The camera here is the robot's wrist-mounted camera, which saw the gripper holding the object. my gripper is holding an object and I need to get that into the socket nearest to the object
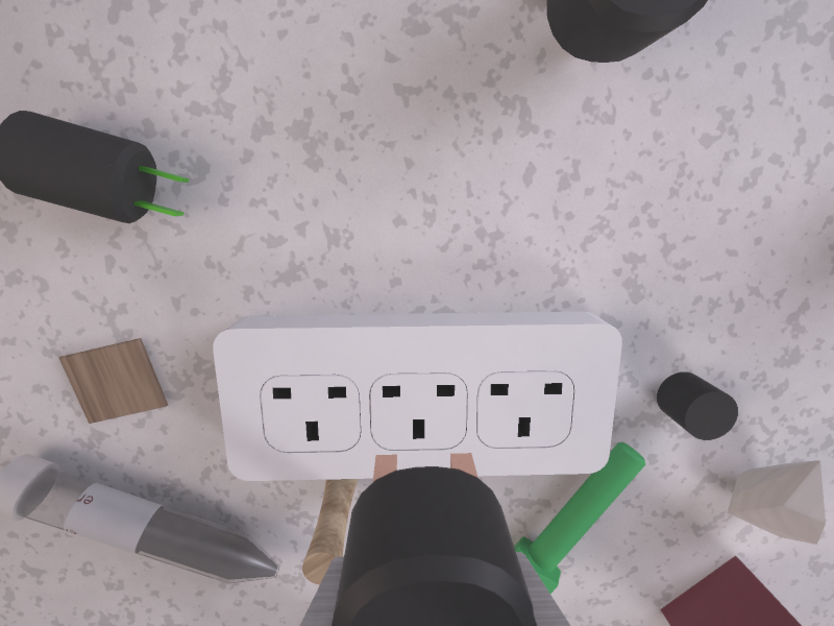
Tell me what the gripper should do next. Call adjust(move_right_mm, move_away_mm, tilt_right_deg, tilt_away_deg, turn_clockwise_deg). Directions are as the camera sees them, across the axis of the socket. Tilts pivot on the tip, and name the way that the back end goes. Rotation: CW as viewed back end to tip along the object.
adjust(0.0, 0.1, 0, 0, 0)
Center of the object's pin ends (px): (423, 486)
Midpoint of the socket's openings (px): (418, 412)
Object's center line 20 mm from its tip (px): (427, 535)
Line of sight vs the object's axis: 35.9°
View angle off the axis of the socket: 27.1°
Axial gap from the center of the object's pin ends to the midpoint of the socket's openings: 48 mm
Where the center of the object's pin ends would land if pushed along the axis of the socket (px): (418, 412)
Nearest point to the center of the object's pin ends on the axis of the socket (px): (423, 487)
